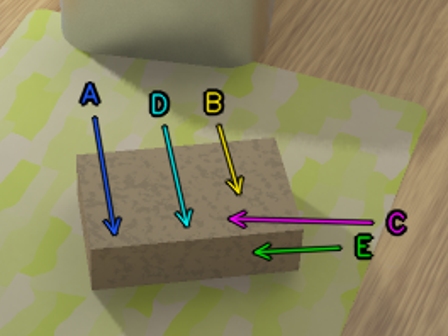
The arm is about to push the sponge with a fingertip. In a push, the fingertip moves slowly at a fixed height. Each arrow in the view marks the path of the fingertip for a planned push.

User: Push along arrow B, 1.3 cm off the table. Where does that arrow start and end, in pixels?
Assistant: From (219, 125) to (238, 192)

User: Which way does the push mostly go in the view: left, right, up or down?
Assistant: down

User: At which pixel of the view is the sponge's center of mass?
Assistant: (185, 211)

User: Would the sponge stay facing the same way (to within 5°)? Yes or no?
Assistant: No
